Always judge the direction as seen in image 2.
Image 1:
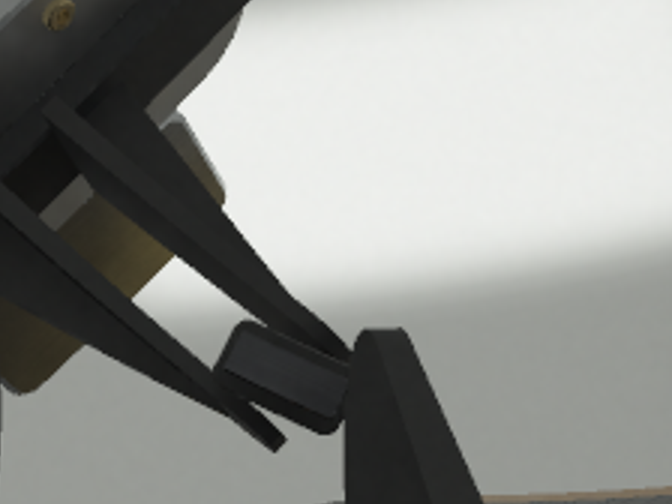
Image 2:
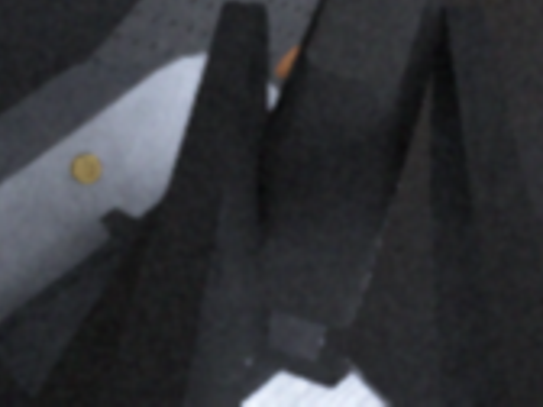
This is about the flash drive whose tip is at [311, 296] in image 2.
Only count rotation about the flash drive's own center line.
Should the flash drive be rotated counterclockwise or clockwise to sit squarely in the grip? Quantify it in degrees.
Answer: 15° counterclockwise
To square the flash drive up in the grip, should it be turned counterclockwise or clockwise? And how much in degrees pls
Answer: 15° counterclockwise
